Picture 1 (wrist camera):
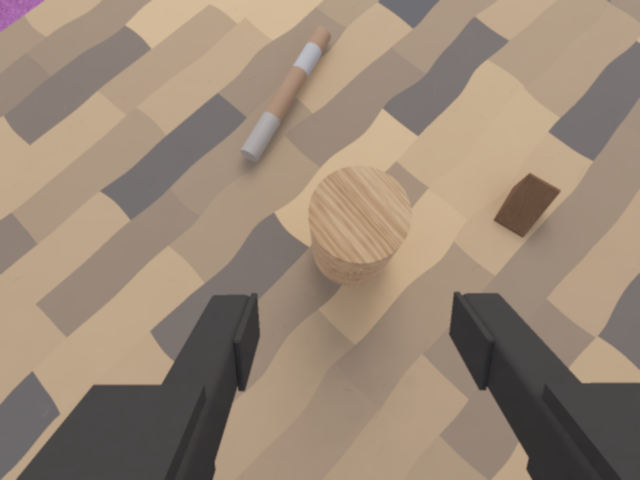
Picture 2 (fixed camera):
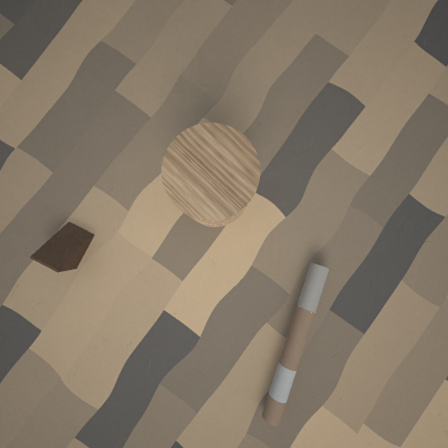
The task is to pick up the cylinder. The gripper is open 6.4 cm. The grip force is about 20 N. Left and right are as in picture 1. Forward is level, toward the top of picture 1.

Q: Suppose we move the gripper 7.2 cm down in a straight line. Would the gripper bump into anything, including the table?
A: No
